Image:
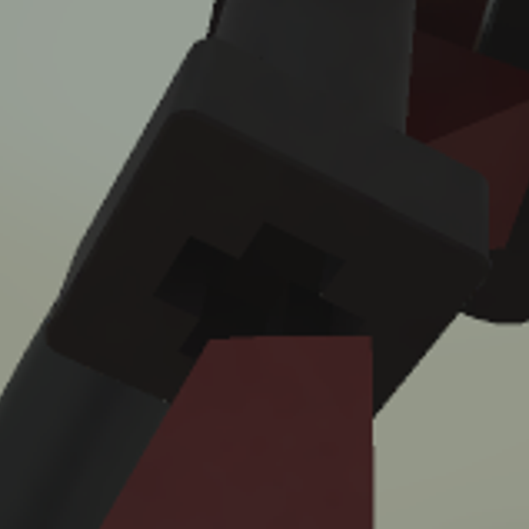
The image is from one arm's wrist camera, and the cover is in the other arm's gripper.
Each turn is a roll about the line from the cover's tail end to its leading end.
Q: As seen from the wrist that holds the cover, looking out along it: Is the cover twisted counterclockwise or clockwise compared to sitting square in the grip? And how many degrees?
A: Counterclockwise, 15 deg

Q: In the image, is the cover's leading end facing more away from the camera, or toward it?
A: Toward

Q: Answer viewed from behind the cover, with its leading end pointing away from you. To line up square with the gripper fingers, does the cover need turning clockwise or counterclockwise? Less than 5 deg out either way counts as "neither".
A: Clockwise
